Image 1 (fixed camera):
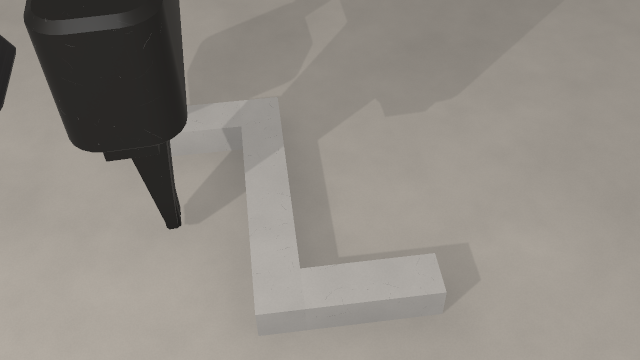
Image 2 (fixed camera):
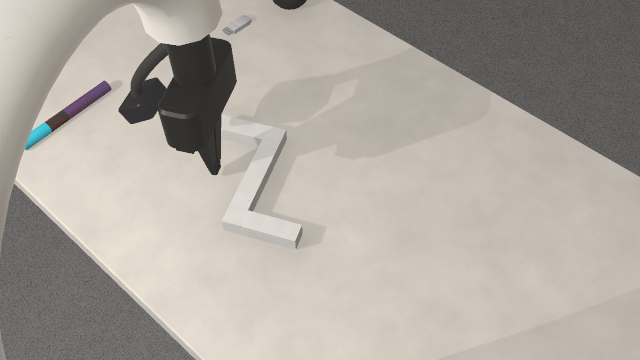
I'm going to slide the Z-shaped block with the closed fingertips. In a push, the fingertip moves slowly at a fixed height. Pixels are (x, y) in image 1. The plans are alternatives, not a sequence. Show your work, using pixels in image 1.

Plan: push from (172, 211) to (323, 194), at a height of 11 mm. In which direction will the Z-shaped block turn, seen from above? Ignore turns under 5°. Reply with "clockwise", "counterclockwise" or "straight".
Center of mass: (269, 202)
The line of the push goes through the center of mass.
That leaves almost no lever to turn it.
Answer: straight

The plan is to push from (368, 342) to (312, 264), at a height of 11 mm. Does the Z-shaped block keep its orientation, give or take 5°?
Center of mass: (269, 202)
Looking along the push, its line passes 1 mm left of the center of mass.
That leaves almost no lever to turn it.
Answer: Yes

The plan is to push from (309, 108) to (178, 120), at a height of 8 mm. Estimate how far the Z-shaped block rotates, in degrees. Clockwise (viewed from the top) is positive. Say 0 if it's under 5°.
Center of mass: (269, 202)
Looking along the push, its line passes 76 mm right of the center of mass.
Pushing on the right turns it counterclockwise.
Answer: -30

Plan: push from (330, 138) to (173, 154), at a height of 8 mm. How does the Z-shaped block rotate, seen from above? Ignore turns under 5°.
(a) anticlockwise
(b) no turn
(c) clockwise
Center of mass: (269, 202)
Looking along the push, its line passes 47 mm right of the center of mass.
Pushing on the right turns it counterclockwise.
Answer: a

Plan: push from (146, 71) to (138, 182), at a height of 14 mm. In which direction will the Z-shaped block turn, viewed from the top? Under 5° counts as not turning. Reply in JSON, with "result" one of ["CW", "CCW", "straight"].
Center of mass: (269, 202)
Looking along the push, its line passes 71 mm right of the center of mass.
Pushing on the right turns it counterclockwise.
Answer: {"result": "CCW"}
